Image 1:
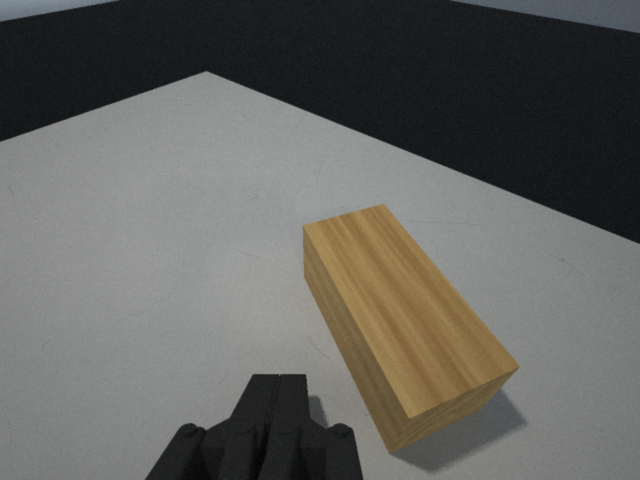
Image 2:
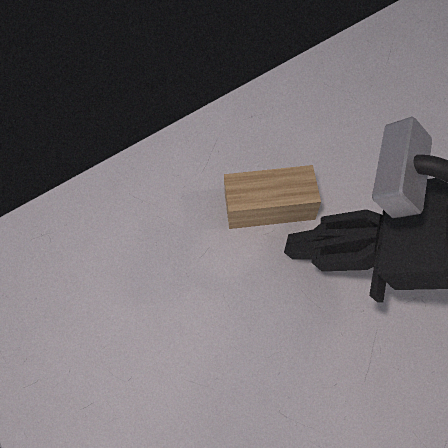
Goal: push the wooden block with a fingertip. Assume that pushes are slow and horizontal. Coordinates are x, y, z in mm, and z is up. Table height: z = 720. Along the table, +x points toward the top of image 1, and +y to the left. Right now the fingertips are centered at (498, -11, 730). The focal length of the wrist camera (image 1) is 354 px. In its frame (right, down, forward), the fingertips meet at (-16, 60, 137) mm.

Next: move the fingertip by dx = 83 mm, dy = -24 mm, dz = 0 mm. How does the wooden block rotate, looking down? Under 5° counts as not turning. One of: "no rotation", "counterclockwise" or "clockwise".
clockwise

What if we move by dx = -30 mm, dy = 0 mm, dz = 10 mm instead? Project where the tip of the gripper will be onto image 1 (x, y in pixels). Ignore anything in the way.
(269, 479)

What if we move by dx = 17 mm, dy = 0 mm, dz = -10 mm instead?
(284, 363)
